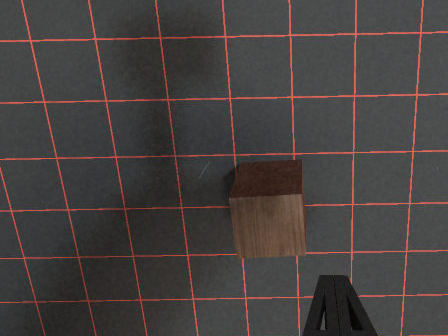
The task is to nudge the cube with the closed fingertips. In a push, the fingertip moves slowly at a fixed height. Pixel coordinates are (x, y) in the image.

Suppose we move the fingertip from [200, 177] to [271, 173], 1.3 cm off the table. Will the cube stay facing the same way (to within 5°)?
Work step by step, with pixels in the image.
In the image, it goes mostly right.
The center of mass is at [271, 206]. Projected to the push's height, it's at [272, 200].
The push's line passes above the center of mass.
Pushing right, above the center of mass, turns it clockwise.
Answer: No.
